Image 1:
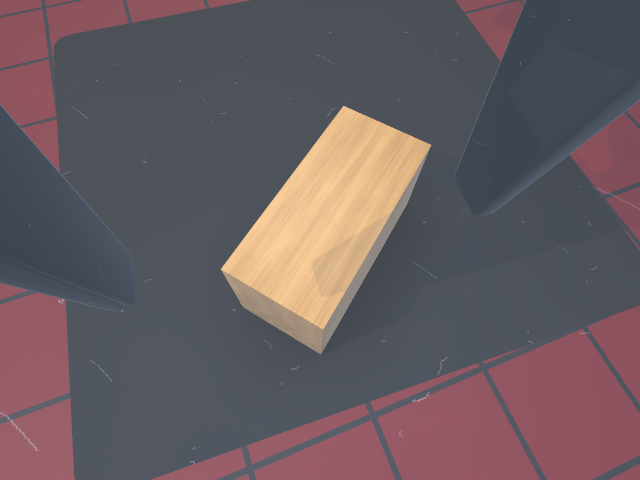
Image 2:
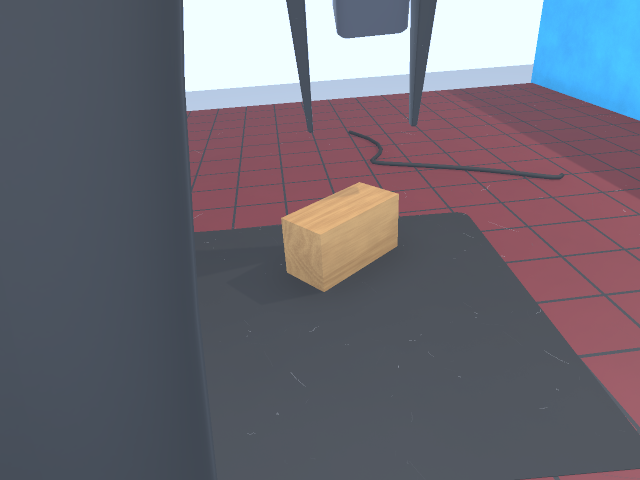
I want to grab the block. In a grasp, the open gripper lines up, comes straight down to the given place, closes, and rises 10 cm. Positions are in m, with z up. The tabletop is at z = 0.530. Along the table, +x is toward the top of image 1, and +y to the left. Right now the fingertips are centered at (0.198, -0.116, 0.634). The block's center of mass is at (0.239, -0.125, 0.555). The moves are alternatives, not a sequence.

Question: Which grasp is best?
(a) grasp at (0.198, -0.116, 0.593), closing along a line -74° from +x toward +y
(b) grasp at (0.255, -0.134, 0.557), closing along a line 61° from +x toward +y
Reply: (b)

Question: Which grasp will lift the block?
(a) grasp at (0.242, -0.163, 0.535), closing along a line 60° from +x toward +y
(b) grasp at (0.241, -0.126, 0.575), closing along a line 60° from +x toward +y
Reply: (b)

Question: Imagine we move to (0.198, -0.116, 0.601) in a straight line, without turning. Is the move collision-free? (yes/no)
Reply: yes

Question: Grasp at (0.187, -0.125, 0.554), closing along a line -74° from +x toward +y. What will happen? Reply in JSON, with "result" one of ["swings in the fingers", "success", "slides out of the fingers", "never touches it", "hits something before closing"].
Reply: {"result": "slides out of the fingers"}

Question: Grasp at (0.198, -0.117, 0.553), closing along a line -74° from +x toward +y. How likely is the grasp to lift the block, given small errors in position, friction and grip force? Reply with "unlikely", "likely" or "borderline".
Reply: unlikely

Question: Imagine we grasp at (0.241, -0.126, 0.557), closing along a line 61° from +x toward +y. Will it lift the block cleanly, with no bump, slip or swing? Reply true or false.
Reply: true
